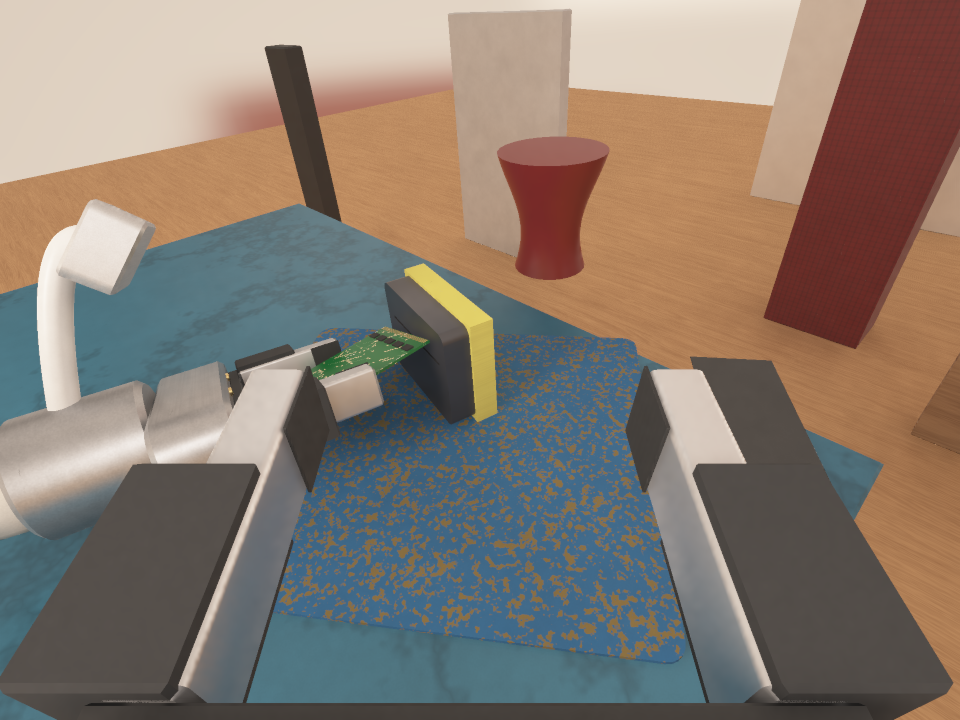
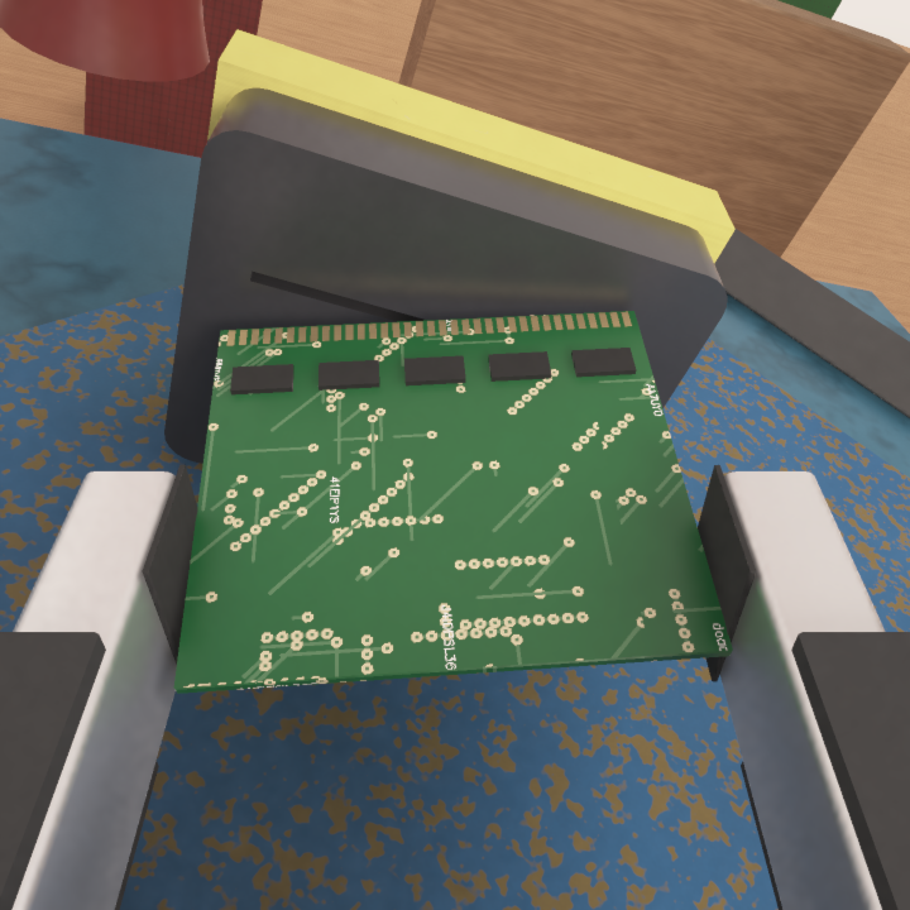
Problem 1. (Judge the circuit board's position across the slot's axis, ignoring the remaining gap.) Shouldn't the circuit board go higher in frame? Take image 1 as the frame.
No
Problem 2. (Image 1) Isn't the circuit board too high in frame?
Yes
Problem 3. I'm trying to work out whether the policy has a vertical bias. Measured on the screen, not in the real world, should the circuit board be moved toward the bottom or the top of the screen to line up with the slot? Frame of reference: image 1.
Bottom
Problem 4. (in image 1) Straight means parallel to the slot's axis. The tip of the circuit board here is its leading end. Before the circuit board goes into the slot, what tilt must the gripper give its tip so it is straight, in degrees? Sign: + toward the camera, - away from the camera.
+2°
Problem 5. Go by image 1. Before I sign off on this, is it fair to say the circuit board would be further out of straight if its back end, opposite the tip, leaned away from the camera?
No
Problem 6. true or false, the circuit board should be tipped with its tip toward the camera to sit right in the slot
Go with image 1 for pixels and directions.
true
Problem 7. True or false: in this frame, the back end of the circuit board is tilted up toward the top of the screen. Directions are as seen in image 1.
False
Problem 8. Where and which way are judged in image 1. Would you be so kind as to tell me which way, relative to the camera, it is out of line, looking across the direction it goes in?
Away from the camera
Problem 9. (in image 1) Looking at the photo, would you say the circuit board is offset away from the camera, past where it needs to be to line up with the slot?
Yes
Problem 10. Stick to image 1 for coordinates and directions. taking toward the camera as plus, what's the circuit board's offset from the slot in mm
-1.9 mm
